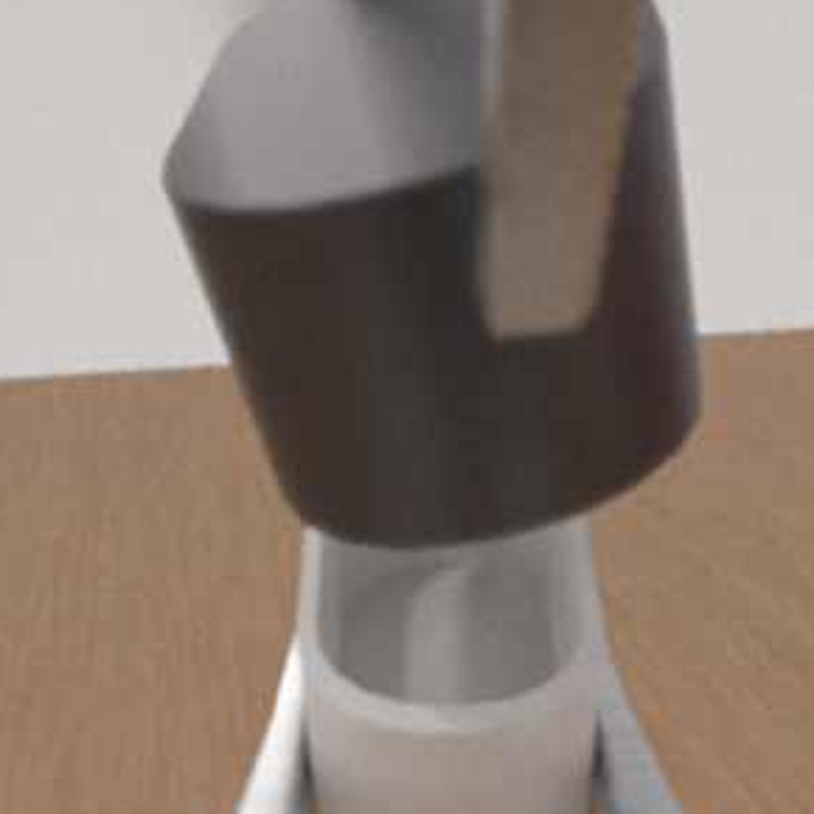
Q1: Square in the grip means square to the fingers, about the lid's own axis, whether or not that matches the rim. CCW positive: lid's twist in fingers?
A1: -13°

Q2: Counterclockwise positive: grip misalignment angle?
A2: -13°

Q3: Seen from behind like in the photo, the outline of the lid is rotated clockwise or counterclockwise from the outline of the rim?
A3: clockwise

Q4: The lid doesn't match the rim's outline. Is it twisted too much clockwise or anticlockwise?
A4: clockwise

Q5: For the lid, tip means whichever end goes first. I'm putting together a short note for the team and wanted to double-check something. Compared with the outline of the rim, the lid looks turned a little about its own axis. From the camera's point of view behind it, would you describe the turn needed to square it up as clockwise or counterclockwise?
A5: Counterclockwise

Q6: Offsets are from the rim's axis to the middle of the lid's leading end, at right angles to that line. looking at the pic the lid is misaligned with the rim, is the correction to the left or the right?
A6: to the left

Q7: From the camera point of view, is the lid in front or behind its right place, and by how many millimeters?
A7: Behind, 1 mm

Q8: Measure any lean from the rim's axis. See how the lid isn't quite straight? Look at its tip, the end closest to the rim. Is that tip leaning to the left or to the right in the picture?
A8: Right

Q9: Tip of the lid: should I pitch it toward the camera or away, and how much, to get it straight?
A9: Away, 2°

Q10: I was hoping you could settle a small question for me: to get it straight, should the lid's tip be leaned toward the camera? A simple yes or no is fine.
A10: No
